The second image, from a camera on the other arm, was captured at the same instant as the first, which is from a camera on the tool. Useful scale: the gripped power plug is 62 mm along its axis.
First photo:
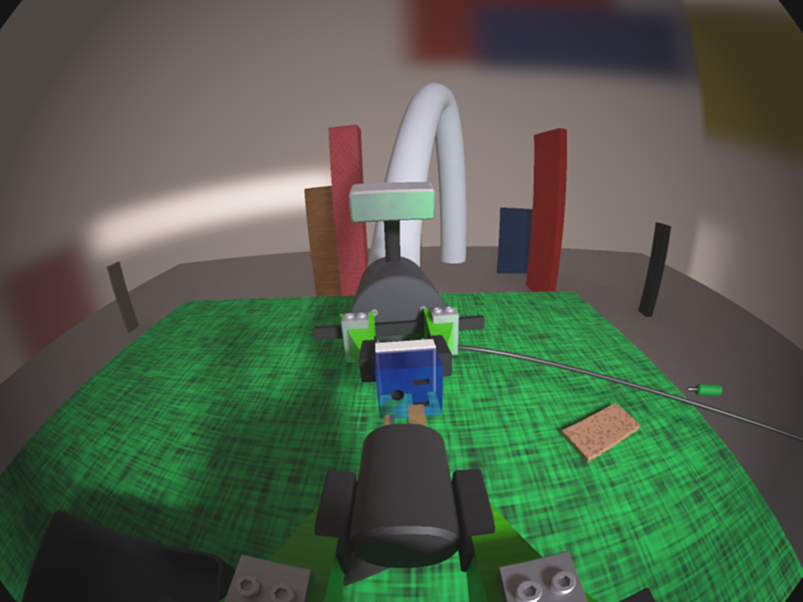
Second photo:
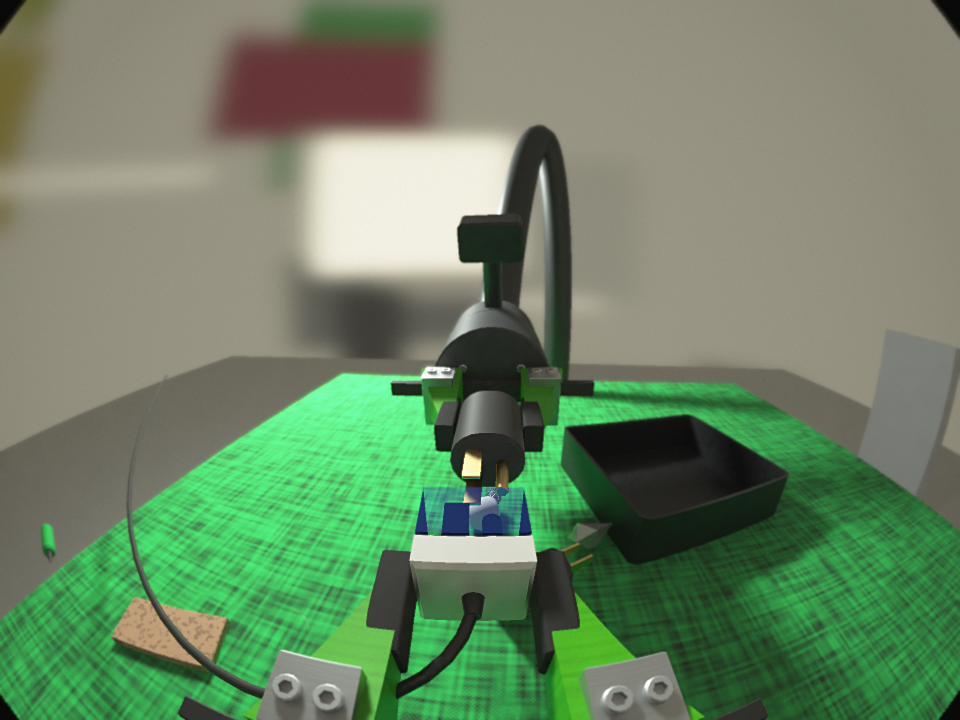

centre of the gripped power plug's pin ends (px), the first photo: (403, 417)
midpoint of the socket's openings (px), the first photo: (410, 394)
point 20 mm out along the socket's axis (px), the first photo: (414, 421)
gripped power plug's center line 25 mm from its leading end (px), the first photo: (404, 460)
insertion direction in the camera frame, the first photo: [-0.06, -0.30, 0.95]
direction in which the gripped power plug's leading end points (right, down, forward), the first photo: [0.00, -0.31, 0.95]
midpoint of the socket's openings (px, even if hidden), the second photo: (473, 520)
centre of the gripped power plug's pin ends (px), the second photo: (485, 491)
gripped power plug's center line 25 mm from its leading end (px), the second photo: (488, 454)
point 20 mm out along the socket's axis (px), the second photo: (473, 482)
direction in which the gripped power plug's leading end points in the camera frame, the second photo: [-0.06, 0.33, -0.94]
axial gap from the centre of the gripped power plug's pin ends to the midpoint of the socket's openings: 15.8 mm
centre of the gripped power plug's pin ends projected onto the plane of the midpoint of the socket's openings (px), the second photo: (486, 522)
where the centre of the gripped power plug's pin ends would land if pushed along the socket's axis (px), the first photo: (401, 396)

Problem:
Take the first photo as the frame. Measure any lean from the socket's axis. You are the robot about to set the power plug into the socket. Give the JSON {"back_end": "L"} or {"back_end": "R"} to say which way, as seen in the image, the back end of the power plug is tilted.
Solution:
{"back_end": "L"}

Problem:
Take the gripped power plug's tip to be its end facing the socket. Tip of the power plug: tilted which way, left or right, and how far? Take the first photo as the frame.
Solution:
4° to the right

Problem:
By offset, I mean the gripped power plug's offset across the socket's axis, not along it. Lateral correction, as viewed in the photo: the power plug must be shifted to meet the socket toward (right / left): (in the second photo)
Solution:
Left

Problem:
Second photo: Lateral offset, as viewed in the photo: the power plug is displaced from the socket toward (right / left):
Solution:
Right
